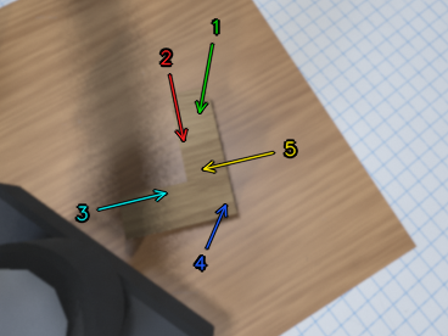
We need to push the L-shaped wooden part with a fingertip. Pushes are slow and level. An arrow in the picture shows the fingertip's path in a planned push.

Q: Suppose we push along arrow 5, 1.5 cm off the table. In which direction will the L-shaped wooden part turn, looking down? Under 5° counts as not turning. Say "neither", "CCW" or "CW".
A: neither
